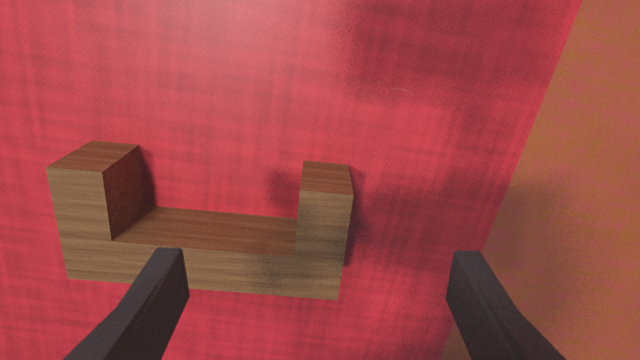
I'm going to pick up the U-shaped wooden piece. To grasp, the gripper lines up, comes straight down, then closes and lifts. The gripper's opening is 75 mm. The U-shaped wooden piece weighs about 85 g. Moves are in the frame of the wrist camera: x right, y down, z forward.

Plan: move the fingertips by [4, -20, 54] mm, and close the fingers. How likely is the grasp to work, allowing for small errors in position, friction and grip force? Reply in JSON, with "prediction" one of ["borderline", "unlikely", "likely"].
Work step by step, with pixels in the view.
Open fingertips: [240, 196] and [417, 198]
Their height above the table: 28 mm
Way in: clear.
The fingers overlap it by 6 mm from their tips.
Width at the pads: 22 mm
Once gripped, the pads press on it head-on.
Weight: about 85 g
Center of mass: [213, 231], 57 mm horizontally from the middle of where it's gripped
The pads can hold that.
Answer: {"prediction": "likely"}
